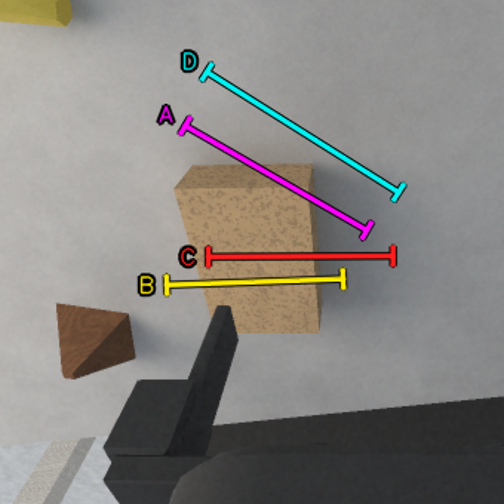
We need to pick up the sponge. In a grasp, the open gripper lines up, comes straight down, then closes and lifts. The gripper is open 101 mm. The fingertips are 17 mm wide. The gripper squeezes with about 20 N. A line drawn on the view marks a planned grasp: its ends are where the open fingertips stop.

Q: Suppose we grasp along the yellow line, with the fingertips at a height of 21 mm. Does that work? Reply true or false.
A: true
